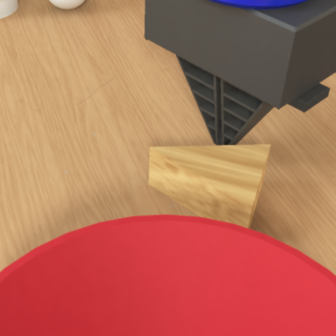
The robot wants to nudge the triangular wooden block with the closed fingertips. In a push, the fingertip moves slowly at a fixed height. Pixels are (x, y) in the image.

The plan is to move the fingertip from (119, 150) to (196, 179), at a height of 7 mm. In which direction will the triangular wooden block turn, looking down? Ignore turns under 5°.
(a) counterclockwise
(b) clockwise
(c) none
a
